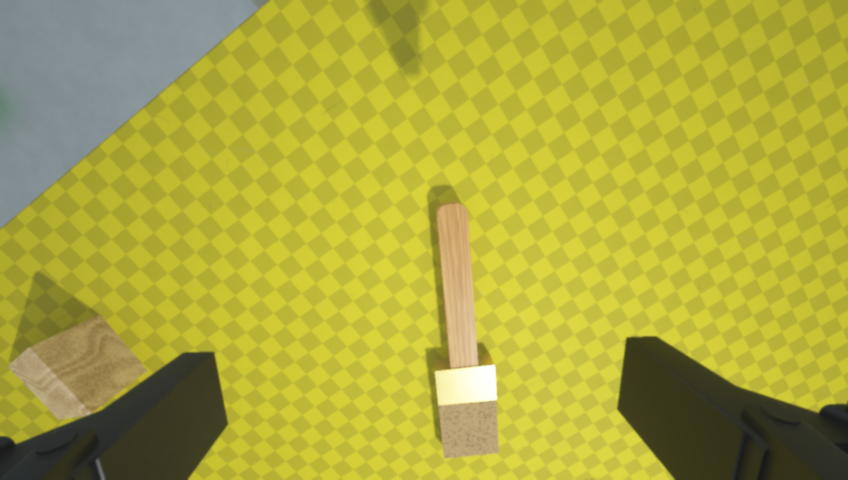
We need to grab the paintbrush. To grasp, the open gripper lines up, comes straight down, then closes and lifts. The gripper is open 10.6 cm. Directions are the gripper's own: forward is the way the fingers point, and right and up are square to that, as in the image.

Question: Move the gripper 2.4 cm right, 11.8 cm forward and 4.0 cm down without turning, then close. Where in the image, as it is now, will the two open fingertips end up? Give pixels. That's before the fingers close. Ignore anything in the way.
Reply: (376, 318) and (538, 313)

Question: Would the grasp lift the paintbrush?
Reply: Yes.
